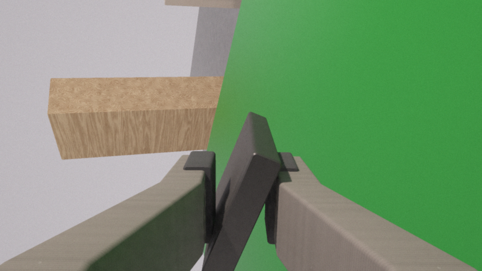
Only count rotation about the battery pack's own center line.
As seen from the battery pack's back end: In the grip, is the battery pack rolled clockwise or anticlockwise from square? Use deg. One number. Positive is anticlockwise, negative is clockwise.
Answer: -22
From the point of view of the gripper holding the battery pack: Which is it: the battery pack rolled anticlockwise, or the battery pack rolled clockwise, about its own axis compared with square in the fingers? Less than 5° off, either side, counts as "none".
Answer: clockwise
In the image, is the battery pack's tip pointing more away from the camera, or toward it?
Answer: away
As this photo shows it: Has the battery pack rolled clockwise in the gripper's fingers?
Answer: yes
